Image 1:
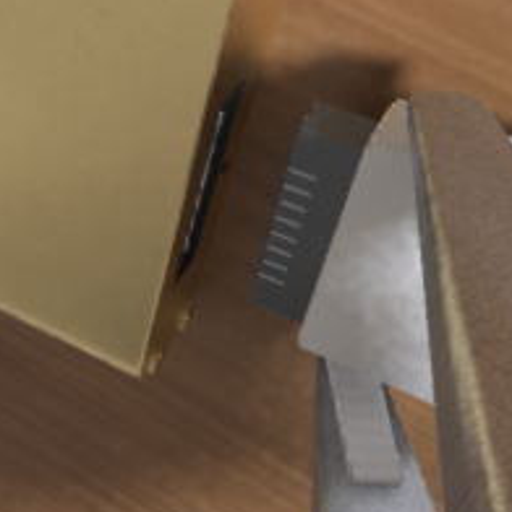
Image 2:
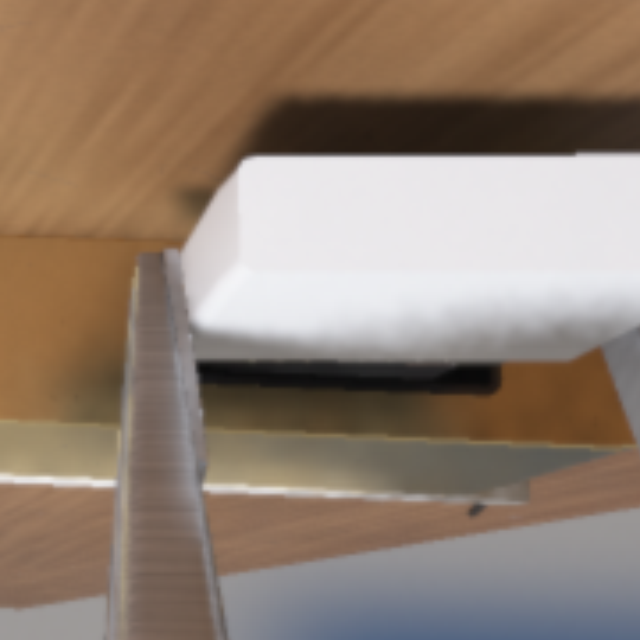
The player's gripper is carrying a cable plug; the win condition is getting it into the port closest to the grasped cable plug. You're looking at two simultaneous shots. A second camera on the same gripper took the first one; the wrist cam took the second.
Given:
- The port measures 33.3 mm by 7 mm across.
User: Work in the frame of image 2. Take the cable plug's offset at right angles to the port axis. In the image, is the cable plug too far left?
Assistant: Yes

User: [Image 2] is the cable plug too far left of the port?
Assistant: yes

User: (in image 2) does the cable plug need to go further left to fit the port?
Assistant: no

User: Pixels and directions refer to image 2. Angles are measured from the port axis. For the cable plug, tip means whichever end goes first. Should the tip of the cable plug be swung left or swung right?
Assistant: It should be swung left.

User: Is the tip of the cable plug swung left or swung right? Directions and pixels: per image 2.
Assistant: It's swung right.

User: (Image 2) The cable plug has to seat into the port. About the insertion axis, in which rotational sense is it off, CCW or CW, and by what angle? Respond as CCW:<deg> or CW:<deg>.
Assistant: CCW:2

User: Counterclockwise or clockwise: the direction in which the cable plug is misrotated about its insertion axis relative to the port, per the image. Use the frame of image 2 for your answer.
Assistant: counterclockwise

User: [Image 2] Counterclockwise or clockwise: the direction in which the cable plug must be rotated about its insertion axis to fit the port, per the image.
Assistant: clockwise
